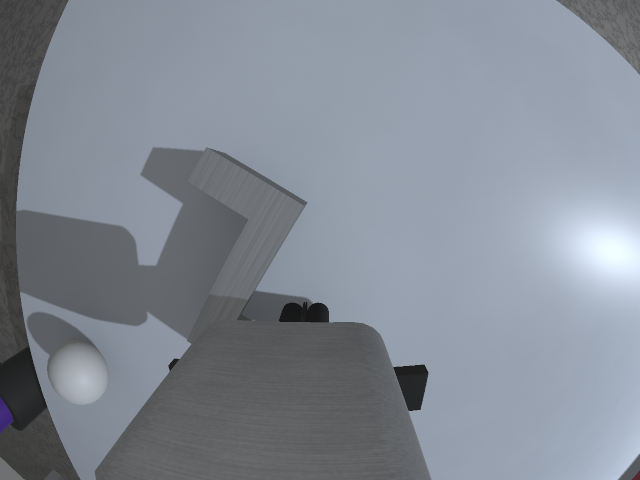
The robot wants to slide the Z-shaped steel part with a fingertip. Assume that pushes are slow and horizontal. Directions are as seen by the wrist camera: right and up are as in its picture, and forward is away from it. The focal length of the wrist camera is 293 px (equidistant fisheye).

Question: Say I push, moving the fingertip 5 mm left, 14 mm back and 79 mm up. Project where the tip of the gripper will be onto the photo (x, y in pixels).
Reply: [294, 154]

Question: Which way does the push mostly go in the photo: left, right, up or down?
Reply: up

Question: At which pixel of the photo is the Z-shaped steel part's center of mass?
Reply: [243, 273]

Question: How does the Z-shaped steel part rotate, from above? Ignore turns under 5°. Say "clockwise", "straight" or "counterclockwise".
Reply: counterclockwise
